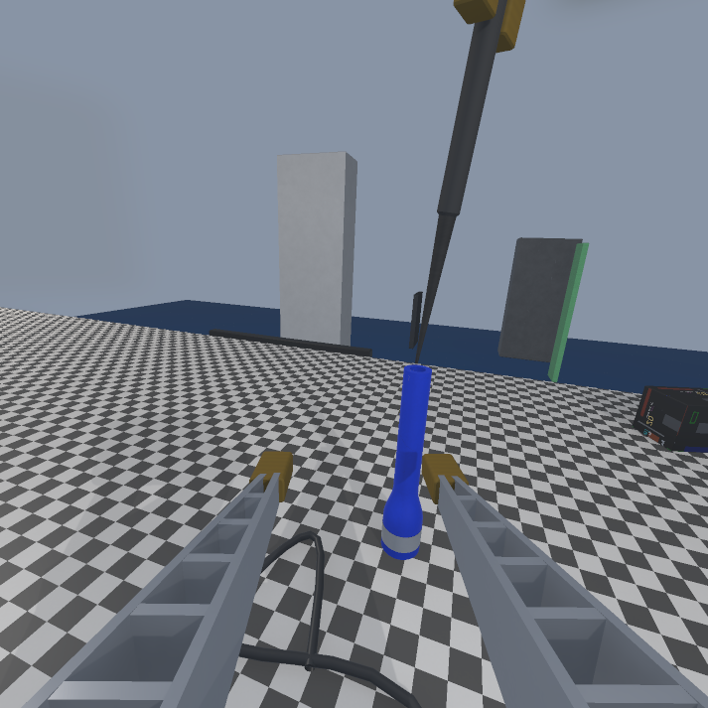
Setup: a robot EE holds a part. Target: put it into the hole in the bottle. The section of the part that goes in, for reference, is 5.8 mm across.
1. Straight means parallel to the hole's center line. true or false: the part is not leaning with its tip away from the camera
false
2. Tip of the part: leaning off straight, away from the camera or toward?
Away
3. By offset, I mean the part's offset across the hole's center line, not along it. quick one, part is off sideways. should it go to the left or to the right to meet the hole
to the right
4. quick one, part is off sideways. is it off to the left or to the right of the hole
to the left
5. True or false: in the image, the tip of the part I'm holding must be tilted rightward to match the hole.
True
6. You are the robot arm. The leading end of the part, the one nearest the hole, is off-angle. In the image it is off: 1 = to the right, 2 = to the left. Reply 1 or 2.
2
